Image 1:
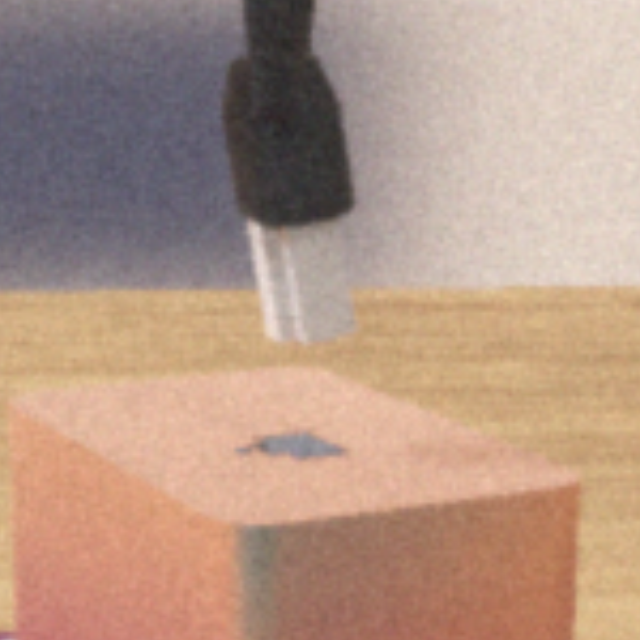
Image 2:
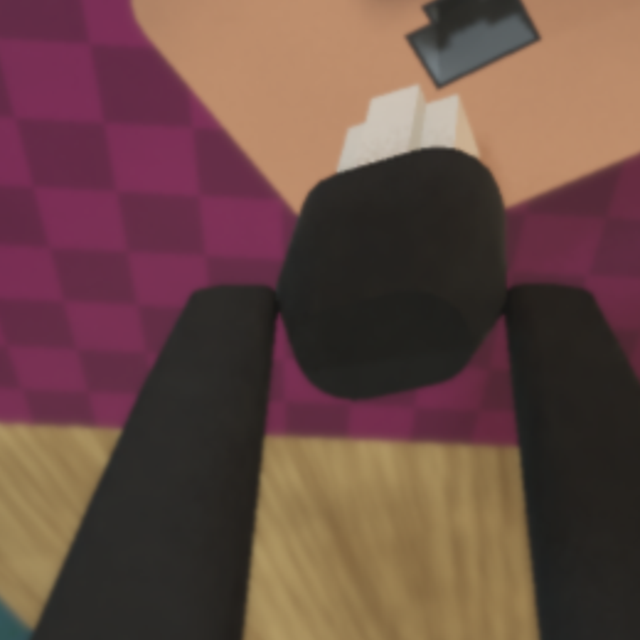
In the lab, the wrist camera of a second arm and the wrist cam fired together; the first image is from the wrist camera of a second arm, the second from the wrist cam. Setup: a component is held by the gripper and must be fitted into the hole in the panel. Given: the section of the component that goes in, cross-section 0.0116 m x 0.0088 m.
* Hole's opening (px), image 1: (302, 445)
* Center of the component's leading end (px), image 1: (315, 330)
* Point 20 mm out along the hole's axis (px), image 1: (304, 290)
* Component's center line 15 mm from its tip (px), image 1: (296, 211)
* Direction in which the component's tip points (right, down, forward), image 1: [0.16, 0.92, 0.35]
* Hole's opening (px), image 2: (472, 37)
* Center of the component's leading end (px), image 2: (413, 139)
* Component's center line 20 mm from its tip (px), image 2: (397, 247)
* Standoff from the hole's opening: 16 mm
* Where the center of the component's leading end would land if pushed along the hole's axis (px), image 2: (411, 52)
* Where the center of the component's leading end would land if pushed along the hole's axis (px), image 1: (314, 459)
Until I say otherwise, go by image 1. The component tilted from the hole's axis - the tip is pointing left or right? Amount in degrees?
10° right
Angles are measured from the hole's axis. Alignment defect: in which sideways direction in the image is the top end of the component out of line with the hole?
Left
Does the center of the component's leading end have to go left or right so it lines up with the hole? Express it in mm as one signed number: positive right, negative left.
-2
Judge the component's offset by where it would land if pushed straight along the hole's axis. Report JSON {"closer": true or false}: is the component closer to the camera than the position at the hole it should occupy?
{"closer": true}
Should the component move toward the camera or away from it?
away
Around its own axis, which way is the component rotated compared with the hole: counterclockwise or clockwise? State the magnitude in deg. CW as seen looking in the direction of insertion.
9° clockwise
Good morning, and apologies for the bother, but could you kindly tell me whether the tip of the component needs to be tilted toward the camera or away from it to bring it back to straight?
Toward
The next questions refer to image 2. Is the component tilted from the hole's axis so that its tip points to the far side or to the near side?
Far side
